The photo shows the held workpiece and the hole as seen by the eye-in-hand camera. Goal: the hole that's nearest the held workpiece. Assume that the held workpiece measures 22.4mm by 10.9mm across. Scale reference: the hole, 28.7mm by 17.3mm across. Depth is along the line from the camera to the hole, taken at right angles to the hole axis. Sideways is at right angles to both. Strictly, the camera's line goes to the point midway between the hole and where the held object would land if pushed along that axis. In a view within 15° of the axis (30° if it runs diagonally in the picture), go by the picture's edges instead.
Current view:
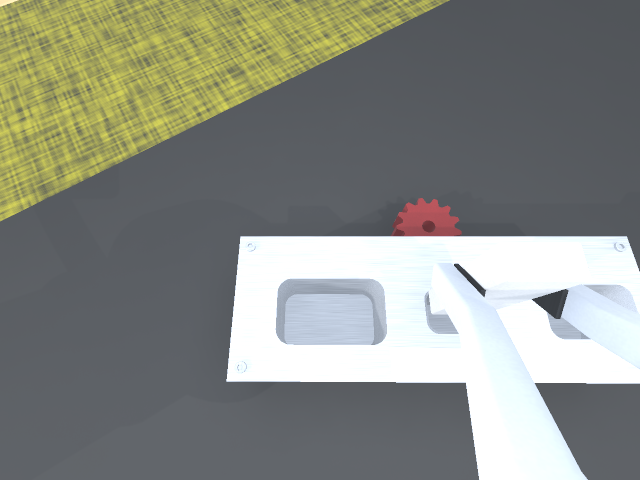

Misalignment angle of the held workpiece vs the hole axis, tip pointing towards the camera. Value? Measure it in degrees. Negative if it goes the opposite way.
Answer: 0.0
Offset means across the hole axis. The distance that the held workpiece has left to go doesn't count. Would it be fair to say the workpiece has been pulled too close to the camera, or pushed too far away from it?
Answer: pulled
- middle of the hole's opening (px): x=461, y=310
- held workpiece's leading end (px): x=454, y=301
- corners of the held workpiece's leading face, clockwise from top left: x=428, y=289, x=478, y=289, x=482, y=314, x=431, y=314
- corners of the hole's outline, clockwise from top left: x=426, y=291, x=489, y=291, x=497, y=331, x=431, y=330
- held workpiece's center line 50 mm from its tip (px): x=521, y=271
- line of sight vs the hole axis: 24.7°
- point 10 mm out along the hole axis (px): x=470, y=307
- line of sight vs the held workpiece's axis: 24.5°
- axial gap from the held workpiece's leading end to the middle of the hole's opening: 2.7 mm
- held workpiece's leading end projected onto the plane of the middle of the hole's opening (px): x=452, y=302
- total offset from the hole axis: 4.8 mm
